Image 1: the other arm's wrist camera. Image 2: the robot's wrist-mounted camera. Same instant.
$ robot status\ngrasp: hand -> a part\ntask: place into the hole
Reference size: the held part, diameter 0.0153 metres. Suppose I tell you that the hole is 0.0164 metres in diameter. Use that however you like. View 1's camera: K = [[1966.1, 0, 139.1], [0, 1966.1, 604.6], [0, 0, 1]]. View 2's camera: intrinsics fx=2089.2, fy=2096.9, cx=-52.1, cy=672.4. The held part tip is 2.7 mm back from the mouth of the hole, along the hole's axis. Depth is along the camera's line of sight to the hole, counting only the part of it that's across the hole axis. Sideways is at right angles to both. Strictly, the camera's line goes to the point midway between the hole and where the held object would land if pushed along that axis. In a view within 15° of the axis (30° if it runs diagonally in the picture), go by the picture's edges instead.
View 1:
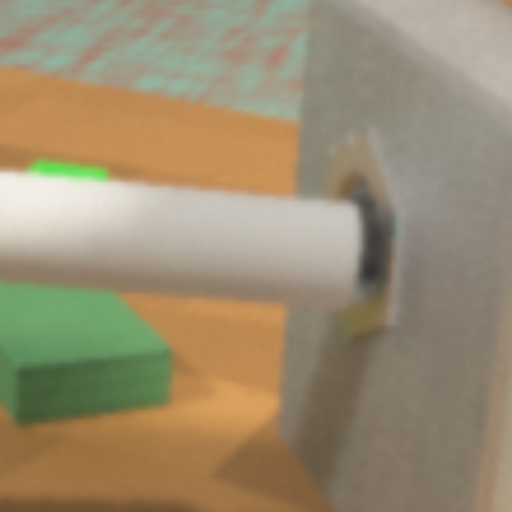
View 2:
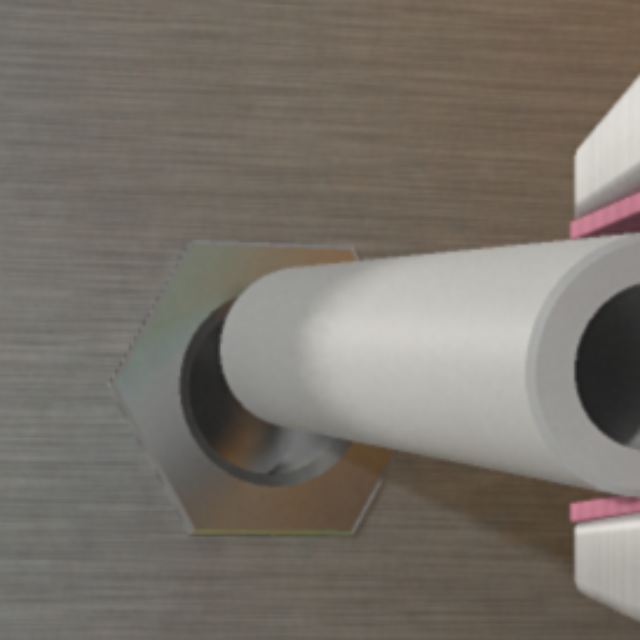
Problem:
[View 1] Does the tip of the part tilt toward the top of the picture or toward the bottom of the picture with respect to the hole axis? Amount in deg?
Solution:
8.4° down
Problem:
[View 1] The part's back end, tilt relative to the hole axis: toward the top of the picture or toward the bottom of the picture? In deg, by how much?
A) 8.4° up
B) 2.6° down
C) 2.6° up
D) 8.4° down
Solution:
A
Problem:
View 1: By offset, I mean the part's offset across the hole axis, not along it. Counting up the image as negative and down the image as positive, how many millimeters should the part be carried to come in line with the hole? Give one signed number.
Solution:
-3 mm
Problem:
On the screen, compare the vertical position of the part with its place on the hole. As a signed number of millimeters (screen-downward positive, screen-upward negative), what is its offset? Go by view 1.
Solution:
+3 mm
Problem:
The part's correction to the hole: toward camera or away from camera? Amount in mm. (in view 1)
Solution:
Away from camera, 3 mm.
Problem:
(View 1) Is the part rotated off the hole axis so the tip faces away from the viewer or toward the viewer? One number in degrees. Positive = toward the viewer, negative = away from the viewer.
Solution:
7.0
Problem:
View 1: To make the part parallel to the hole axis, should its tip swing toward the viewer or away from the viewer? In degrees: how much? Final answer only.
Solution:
7.0° away
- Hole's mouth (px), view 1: (356, 237)
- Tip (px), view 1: (346, 257)
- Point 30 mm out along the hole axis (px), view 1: (158, 250)
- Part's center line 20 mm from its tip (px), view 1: (210, 245)
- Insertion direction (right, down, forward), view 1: [0.97, -0.11, 0.24]
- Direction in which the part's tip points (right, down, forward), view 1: [0.99, 0.06, 0.14]
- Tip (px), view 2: (298, 347)
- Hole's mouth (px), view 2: (273, 388)
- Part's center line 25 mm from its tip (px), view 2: (372, 351)
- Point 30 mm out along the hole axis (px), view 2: (394, 340)
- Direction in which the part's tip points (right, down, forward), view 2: [-0.09, -0.17, 0.98]
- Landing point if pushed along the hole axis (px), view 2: (288, 352)
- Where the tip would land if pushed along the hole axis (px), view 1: (364, 256)
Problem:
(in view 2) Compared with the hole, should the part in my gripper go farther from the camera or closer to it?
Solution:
It should go closer to the camera.
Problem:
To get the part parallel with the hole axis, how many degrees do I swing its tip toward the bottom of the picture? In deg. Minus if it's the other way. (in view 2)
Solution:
6.6
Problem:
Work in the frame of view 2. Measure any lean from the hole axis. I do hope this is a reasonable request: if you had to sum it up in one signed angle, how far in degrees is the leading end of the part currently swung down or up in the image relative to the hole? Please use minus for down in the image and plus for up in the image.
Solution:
+6.6°
